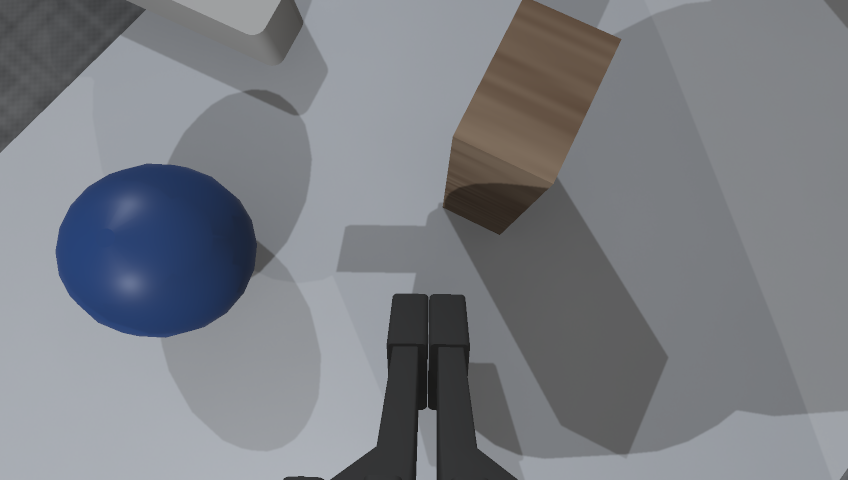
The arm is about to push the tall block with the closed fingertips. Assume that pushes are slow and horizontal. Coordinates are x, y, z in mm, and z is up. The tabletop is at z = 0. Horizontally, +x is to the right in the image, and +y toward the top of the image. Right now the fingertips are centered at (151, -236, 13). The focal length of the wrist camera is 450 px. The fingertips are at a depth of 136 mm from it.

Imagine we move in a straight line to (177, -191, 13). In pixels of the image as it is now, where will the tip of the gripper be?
(509, 184)

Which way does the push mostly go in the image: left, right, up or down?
up

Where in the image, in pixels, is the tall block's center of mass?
(508, 145)

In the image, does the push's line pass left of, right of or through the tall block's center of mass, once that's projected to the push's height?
Right of it

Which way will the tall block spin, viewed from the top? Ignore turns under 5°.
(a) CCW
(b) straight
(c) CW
a

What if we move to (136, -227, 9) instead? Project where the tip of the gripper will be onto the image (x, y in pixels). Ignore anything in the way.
(378, 298)
